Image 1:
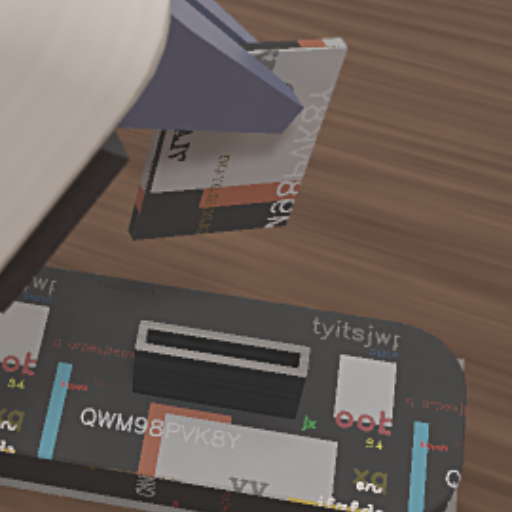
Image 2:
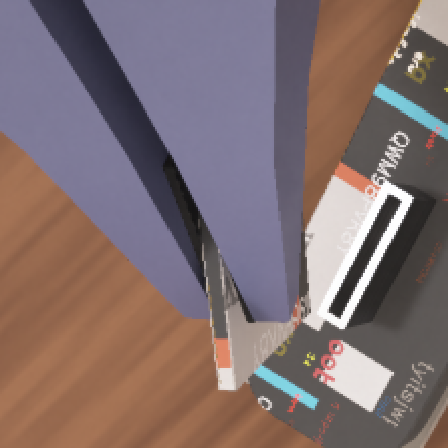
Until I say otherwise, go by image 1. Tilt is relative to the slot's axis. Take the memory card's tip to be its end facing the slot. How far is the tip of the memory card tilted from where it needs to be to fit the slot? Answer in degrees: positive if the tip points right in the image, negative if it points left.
-7°

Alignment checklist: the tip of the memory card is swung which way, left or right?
left

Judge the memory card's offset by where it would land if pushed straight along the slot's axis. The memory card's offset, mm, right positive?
-4.8 mm

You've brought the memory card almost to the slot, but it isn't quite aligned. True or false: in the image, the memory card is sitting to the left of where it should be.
True

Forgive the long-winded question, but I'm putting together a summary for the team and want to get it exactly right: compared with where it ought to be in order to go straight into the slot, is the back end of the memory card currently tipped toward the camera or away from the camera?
Away

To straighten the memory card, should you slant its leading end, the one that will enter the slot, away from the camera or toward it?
away

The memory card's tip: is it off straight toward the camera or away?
Toward, by 13°.

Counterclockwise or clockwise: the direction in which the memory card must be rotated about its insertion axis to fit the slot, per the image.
clockwise

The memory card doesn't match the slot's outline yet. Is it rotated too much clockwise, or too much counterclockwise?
It's rotated too much counterclockwise.
